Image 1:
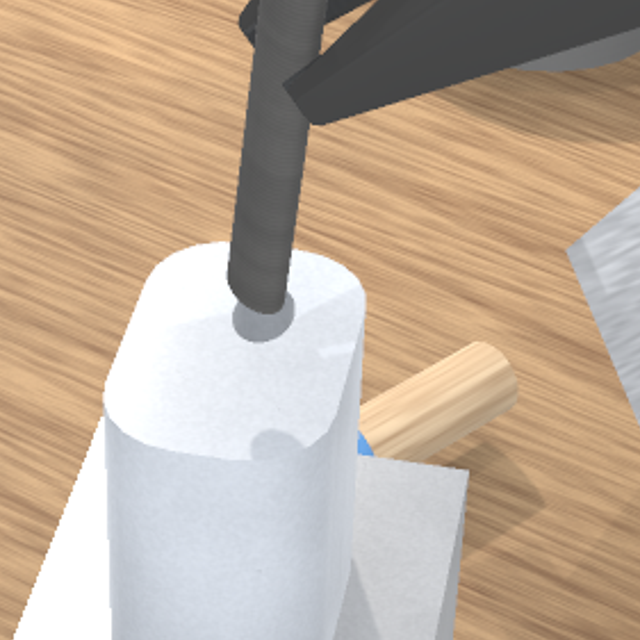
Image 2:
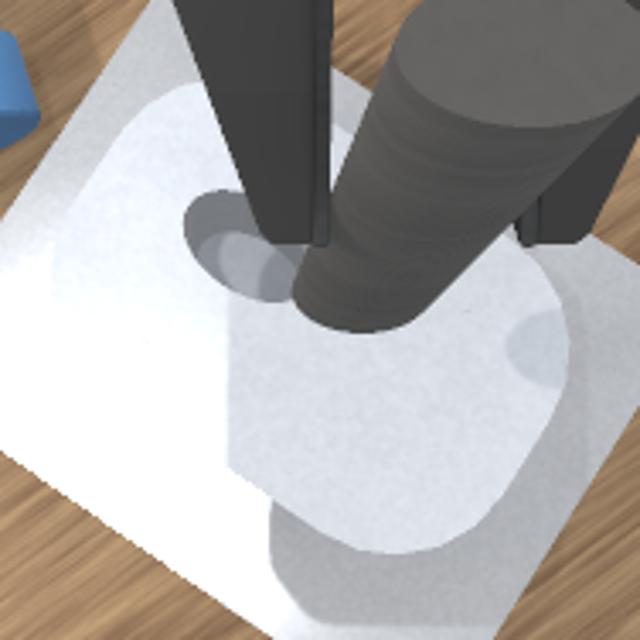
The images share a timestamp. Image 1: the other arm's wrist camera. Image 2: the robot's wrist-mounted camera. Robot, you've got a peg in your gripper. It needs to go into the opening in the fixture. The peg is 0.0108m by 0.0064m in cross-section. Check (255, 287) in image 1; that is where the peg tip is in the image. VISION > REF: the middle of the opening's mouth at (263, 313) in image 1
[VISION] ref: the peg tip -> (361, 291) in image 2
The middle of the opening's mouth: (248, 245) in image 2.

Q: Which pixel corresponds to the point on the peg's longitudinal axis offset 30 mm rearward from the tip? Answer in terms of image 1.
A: (282, 82)
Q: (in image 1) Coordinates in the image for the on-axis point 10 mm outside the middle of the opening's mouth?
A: (265, 250)
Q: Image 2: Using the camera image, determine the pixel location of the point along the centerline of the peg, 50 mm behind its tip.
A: (474, 126)
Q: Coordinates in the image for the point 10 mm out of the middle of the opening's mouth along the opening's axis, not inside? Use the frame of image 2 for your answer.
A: (247, 231)
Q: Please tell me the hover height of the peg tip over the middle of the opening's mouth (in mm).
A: 11.7 mm
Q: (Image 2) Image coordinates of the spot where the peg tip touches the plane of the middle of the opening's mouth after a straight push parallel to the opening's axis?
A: (353, 303)
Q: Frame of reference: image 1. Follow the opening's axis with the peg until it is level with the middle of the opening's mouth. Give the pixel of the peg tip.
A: (254, 361)
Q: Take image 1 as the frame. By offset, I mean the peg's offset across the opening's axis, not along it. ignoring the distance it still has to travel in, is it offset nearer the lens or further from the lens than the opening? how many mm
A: nearer the lens, 9.9 mm
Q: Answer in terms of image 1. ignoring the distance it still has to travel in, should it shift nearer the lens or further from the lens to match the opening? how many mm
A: further from the lens, 9.9 mm
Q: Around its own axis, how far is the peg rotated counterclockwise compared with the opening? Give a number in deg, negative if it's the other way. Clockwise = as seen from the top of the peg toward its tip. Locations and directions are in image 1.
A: 33
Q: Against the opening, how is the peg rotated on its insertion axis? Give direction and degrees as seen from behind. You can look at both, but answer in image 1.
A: Anticlockwise 33°
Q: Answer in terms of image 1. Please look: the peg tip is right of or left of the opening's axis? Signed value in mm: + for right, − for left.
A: -1.1
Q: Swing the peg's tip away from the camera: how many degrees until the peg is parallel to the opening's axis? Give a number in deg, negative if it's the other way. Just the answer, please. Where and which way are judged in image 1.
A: -1
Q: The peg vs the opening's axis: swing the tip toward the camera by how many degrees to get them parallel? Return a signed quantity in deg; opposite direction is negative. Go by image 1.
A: 1
